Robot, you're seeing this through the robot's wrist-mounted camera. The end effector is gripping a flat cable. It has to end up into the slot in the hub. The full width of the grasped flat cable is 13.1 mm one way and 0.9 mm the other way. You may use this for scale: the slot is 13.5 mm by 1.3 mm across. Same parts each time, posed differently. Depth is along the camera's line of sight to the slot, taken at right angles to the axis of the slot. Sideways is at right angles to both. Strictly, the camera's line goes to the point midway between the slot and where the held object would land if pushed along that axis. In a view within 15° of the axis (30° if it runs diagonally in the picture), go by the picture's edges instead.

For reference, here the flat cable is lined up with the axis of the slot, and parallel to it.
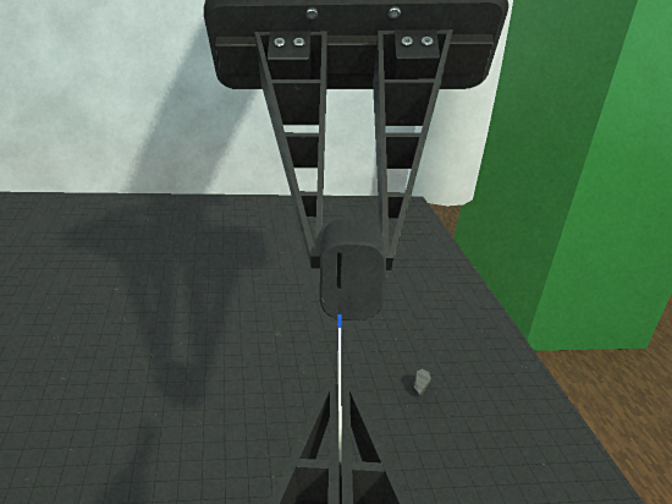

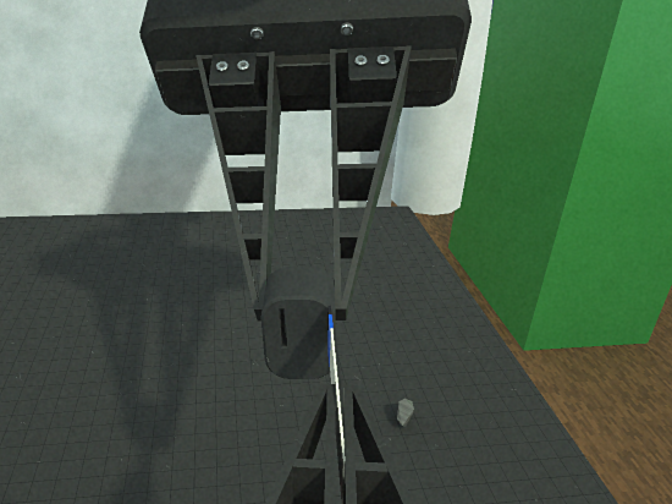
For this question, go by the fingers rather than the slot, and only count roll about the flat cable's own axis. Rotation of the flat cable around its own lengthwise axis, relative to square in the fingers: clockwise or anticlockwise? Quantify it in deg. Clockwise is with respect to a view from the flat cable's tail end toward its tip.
0.0°
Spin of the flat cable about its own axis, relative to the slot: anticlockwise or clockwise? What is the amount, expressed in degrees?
clockwise, 1.8°
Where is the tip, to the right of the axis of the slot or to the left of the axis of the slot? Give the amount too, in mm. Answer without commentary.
right, 13.0 mm
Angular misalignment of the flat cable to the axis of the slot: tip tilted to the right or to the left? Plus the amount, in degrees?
left, 3.0°
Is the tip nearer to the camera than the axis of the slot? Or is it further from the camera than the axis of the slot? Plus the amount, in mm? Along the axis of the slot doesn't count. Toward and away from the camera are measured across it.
nearer, 3.0 mm
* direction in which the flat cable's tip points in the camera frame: [0.01, -0.47, 0.88]

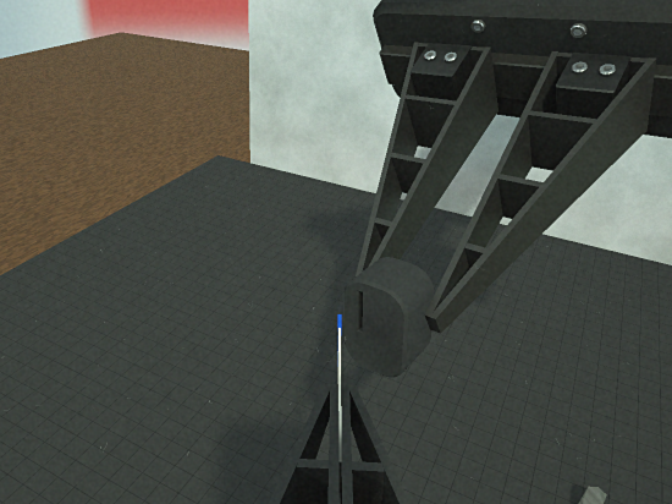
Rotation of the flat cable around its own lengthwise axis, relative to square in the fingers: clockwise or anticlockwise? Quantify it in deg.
0.0°
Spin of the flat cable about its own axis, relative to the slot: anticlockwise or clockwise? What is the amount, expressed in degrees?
clockwise, 2.1°
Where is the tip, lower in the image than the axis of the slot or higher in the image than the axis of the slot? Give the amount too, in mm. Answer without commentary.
higher, 1.1 mm
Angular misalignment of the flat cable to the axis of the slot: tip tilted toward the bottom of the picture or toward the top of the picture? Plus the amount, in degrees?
up, 28.0°
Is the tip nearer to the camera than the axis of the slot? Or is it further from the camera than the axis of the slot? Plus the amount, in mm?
further, 1.8 mm
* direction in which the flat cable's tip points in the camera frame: [0.08, -0.47, 0.88]

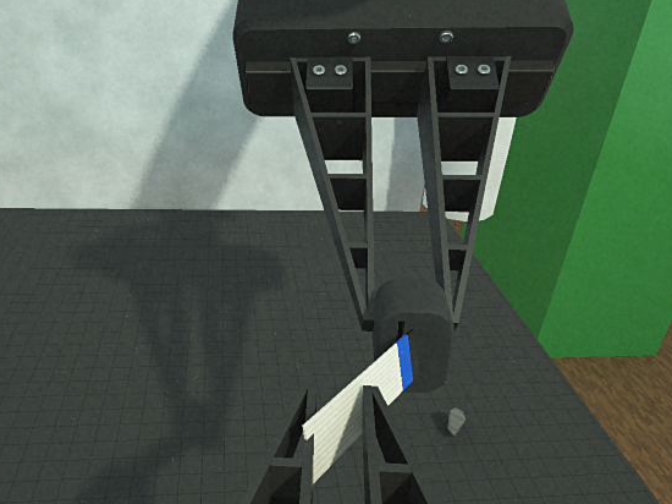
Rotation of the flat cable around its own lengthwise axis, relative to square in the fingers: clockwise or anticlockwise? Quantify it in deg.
anticlockwise, 10.3°
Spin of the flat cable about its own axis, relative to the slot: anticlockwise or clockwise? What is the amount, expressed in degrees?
anticlockwise, 13.4°
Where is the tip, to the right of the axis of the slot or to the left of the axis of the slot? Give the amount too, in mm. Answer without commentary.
right, 3.8 mm
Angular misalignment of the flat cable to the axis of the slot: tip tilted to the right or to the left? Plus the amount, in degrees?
right, 29.0°
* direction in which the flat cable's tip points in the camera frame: [0.60, -0.24, 0.77]

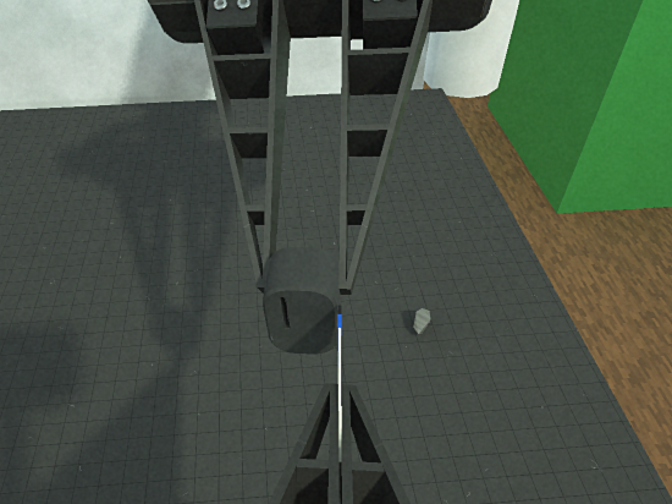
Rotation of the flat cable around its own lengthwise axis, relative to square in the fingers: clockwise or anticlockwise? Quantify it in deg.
0.0°
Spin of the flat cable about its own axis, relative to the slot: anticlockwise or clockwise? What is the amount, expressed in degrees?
clockwise, 2.8°
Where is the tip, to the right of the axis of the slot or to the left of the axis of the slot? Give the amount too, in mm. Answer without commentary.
right, 15.5 mm
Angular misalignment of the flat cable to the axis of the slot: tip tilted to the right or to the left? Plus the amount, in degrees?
left, 0.8°
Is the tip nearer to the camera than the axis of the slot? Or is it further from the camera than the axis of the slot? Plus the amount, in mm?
further, 0.1 mm
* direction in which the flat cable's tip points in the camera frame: [0.08, -0.47, 0.88]

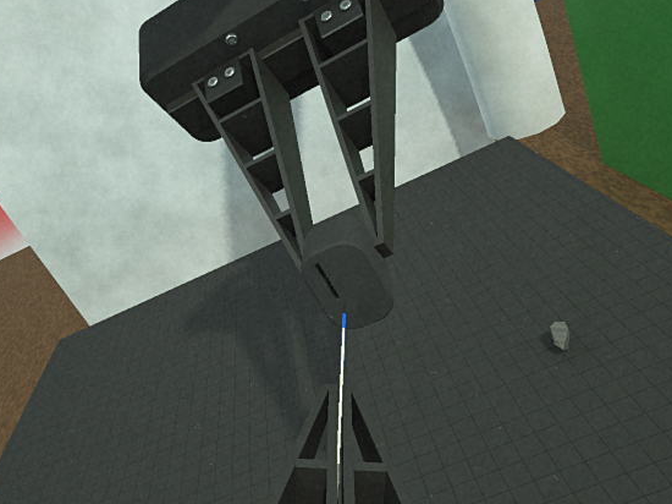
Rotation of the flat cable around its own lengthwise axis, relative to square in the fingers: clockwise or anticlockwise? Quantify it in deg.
0.0°
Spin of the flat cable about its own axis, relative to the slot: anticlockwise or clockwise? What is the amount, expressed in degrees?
clockwise, 28.6°
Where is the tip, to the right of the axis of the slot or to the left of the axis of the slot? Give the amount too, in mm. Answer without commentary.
right, 5.2 mm
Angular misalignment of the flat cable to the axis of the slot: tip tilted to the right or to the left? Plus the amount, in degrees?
right, 1.0°
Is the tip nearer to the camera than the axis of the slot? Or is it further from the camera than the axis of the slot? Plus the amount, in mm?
further, 5.4 mm
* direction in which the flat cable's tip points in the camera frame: [0.12, -0.48, 0.87]
